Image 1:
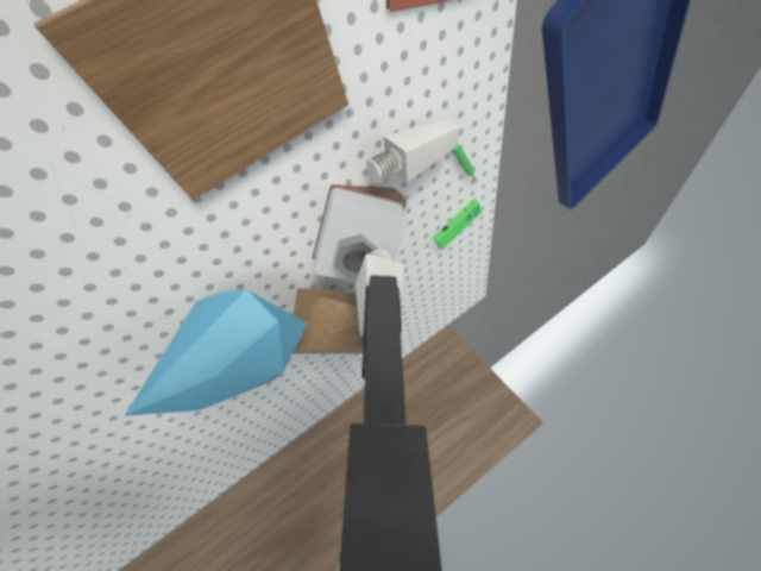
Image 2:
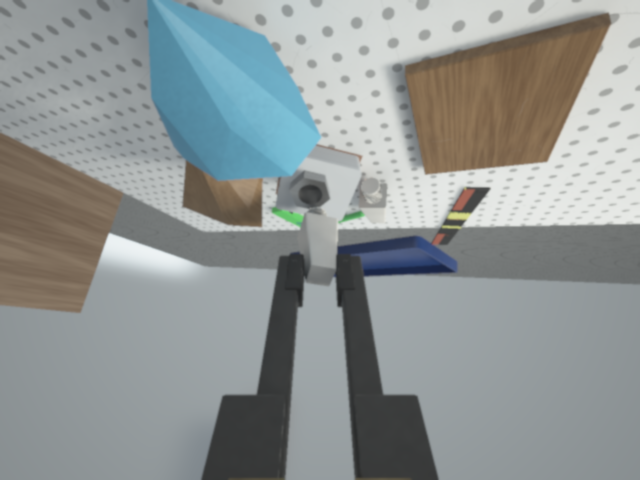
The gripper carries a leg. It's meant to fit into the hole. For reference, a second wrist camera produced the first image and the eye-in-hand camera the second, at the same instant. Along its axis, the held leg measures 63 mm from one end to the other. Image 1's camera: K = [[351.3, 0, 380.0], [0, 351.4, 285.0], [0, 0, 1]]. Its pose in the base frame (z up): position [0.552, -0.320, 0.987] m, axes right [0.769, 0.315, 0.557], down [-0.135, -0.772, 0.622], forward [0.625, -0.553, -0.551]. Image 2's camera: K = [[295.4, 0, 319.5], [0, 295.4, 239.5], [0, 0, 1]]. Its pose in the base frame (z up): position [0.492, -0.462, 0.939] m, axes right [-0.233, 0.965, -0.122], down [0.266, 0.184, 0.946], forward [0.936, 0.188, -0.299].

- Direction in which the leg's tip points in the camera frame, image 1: [0.01, -0.57, 0.82]
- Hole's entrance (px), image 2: x=310, y=194
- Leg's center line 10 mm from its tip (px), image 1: x=379, y=269
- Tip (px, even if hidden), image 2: x=316, y=215
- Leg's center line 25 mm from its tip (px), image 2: x=317, y=236
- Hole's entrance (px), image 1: x=356, y=261
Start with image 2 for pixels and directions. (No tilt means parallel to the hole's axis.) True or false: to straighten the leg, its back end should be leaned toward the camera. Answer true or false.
false
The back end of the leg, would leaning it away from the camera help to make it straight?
Yes
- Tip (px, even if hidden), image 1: x=380, y=260
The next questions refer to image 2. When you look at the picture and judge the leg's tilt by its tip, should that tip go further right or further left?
The tip should go further right.
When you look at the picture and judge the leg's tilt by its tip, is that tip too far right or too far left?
The tip is too far left.
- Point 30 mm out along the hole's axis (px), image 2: x=309, y=223
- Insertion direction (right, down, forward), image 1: [-0.13, -0.61, 0.78]
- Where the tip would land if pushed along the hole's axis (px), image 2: x=316, y=210
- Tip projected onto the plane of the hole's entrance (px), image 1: x=378, y=254
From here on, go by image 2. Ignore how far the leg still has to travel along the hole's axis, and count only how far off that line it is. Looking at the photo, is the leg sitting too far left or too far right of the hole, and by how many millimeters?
Too far right, 4.9 mm
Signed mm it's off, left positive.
-4.9 mm
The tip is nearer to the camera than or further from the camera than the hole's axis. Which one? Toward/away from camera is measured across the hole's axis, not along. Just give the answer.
Further
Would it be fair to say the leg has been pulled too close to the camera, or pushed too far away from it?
pushed
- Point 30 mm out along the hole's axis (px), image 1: x=360, y=290
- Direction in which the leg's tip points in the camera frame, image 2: [-0.05, -0.60, 0.80]
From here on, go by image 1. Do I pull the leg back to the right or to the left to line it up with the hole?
left
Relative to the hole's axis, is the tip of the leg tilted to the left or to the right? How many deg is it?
8° right
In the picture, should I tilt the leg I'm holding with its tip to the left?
Yes
